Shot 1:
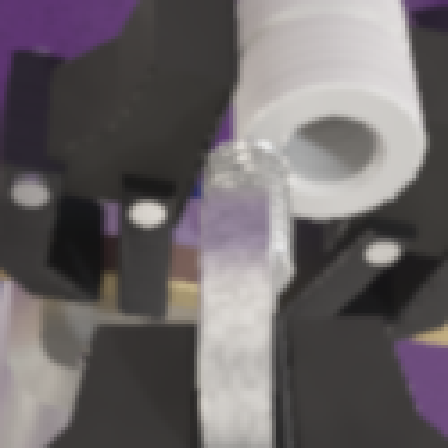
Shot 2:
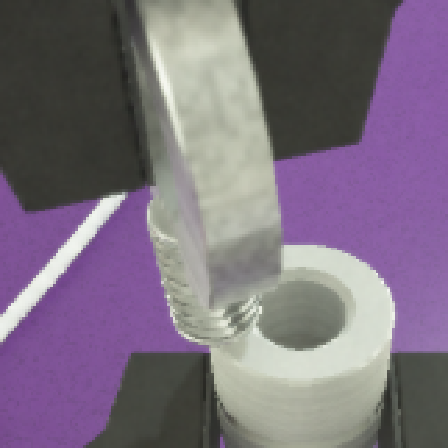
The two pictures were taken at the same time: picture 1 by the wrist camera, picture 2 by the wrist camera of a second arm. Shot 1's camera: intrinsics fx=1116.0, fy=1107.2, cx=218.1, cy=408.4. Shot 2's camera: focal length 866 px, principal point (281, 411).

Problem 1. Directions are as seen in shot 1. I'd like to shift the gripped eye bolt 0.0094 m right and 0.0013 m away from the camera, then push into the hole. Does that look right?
Not yet. Swing the gripped eye bolt's back end 2.9° right, pivoting on its tip. Then make that move, and slide it straight in.
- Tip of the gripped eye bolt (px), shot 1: (247, 169)
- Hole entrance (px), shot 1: (330, 157)
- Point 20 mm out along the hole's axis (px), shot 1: (345, 296)
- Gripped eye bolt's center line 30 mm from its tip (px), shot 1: (243, 390)
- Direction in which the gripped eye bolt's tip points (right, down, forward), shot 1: [0.03, -0.84, 0.54]
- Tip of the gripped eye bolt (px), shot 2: (217, 313)
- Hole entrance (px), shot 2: (300, 307)
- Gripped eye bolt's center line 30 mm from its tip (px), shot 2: (170, 68)
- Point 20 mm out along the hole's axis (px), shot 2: (301, 163)
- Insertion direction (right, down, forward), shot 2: [0.01, 0.58, 0.81]
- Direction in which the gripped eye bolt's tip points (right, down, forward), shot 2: [0.07, 0.57, 0.82]
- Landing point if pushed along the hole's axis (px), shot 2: (218, 324)
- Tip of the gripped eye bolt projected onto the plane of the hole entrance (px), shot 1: (246, 157)
